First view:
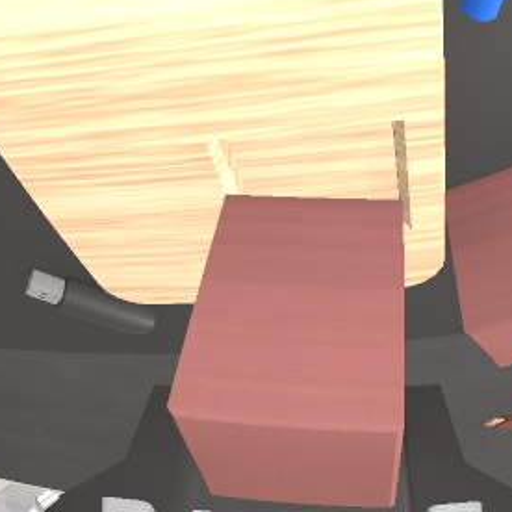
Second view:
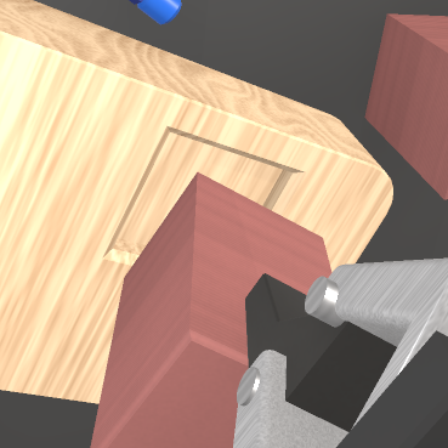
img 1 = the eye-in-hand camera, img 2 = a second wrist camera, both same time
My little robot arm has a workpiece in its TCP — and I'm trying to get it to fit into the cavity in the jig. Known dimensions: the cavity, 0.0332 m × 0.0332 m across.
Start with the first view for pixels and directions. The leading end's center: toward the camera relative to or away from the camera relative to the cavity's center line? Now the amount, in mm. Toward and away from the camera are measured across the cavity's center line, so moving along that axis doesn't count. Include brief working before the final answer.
The first view: leading end at (317, 253), cavity at (317, 190)
The second view: leading end at (222, 255), cavity at (205, 215)
Let g be the gap along the axis, d the offset away from the first view's camera, and s the offset to the right in the first view
s ≈ -0.1 mm
In the first view it looks 12.2 mm out along the axis: 0.8 g + 0.59 d = 12.2
In the second view it looks 0.6 mm across the axis (right is positive): 0.65 d + 0.76 s = 0.6
Solving: g = 14.5 mm, d = 1.0 mm
Final answer: away, 1.0 mm
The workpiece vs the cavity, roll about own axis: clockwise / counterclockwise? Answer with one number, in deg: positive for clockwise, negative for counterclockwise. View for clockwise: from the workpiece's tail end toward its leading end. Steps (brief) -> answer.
Across its leading end, its midline runs from (241, 250) to (395, 255)
Matched to the cavity, that would run from (243, 254) to (395, 250)
So it's rolled about 5° clockwise
Final answer: +5
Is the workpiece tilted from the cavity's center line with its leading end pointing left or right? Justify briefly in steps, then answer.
Leading end at (317, 253)
30 mm back along its center line: (301, 387)
If it were straight, that would be at (321, 402)
The difference has a component of 19.1 px left
At about 6.11 px/mm, that's 19.1 / 6.11 = 3.1 mm
Its tail end leans asin(3.1 / 30) = 6° that way, so its leading end points right
Final answer: right
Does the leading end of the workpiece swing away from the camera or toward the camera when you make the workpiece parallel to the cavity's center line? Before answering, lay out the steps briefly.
If it were straight, the workpiece would be seen about 59° from end-on
It's seen about 48° from end-on
Its tail end leans 59 - 48 = 11° toward the camera, so its leading end points away from the camera
Final answer: toward
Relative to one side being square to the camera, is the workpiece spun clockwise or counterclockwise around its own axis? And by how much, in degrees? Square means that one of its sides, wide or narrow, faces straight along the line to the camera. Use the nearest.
counterclockwise, 7°
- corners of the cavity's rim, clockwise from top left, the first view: (217, 146), (393, 128), (402, 226), (255, 240)
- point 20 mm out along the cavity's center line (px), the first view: (319, 276)
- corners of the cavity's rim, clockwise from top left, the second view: (171, 136), (295, 177), (234, 283), (113, 253)
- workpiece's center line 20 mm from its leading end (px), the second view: (223, 321)
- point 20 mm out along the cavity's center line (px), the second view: (224, 270)
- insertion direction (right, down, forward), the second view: [-0.23, -0.41, 0.88]
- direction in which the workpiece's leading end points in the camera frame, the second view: [-0.02, -0.40, 0.92]
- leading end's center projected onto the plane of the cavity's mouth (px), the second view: (208, 217)
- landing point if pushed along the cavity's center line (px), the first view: (316, 193)
